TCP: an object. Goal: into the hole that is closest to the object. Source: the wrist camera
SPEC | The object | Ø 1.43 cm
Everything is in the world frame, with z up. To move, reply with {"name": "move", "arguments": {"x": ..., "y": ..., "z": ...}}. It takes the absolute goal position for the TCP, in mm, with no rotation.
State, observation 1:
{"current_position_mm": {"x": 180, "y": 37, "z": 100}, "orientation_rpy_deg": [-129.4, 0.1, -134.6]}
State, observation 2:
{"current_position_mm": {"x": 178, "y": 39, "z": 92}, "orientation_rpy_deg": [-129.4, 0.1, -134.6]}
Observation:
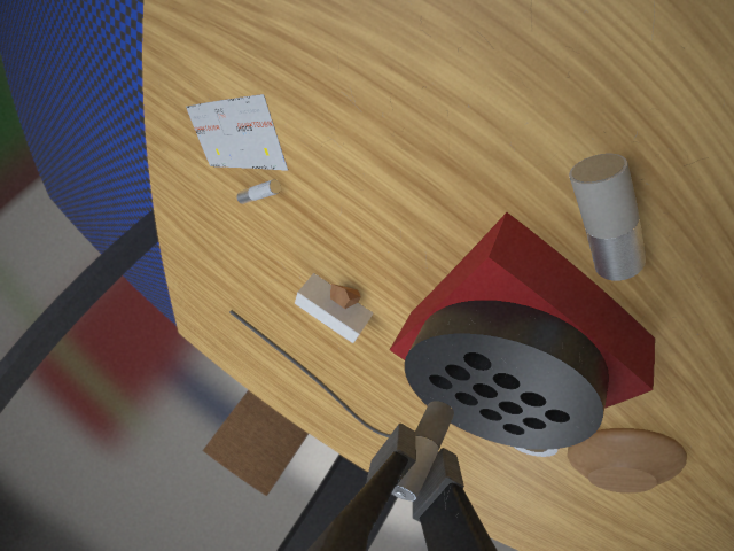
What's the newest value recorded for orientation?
[-129.4, 0.1, -134.6]

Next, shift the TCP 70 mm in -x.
{"name": "move", "arguments": {"x": 108, "y": 39, "z": 92}}
